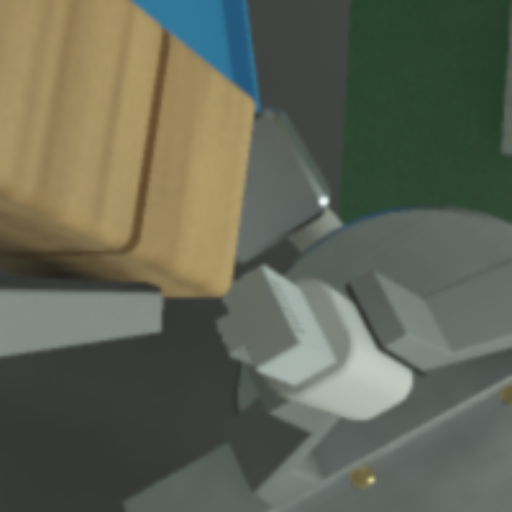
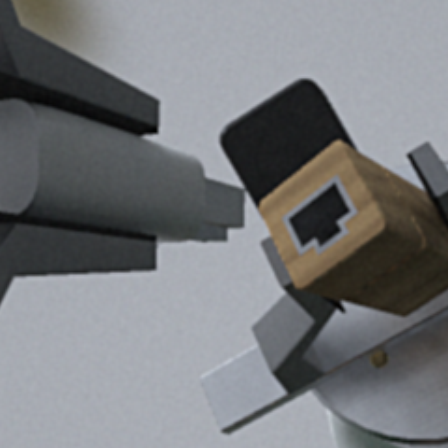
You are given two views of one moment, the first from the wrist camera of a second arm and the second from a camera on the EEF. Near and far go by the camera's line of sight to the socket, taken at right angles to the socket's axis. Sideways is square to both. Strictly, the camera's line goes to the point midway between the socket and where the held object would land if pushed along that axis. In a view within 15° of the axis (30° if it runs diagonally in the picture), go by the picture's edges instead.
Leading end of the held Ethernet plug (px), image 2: (216, 210)
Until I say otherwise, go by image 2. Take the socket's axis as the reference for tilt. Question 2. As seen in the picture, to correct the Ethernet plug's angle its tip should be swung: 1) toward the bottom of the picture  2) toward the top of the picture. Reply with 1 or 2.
1
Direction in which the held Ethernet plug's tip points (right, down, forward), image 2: [0.47, 0.02, 0.88]
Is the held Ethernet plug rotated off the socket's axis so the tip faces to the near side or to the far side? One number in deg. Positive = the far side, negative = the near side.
9
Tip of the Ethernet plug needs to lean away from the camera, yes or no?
No
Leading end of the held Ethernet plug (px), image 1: (259, 316)
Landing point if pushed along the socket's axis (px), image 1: (155, 268)
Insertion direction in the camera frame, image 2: [0.57, 0.13, 0.81]
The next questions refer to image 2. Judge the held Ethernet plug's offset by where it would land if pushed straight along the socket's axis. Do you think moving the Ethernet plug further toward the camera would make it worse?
No
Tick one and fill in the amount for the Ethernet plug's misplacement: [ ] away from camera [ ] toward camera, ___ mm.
Away from camera, 5 mm
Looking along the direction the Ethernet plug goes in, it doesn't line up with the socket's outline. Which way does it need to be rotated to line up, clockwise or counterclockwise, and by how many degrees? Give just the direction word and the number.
counterclockwise 33
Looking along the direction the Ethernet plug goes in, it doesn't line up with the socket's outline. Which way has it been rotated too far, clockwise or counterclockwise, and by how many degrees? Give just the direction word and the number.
clockwise 33
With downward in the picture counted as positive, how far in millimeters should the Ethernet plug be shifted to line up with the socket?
-6 mm
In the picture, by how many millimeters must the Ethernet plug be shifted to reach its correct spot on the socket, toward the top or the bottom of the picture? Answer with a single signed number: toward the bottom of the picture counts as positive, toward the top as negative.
-6 mm
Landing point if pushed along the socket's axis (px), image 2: (286, 235)
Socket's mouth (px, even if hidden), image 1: (159, 199)
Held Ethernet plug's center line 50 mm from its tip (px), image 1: (365, 371)
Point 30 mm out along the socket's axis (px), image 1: (290, 272)
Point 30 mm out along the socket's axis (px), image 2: (222, 174)
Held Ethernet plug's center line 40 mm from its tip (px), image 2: (53, 173)
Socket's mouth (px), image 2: (318, 215)
